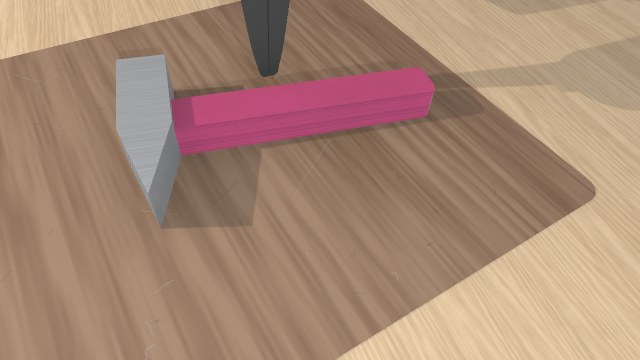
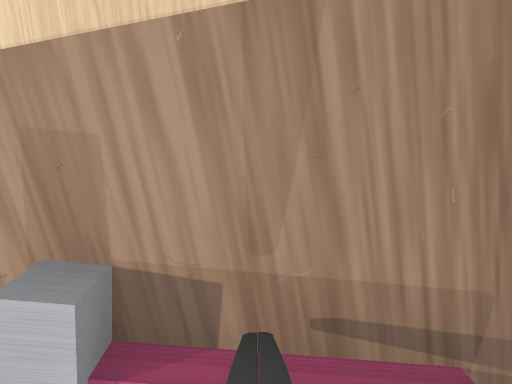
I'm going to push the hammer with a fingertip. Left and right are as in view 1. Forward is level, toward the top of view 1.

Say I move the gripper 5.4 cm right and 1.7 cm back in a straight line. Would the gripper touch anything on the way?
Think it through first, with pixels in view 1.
Path of the gripper's tip: (268, 74) to (353, 94)
Height above the table: 1.6 cm to 1.6 cm
After 3.0 cm, a finger hits the hammer at (305, 82).
Answer: Yes
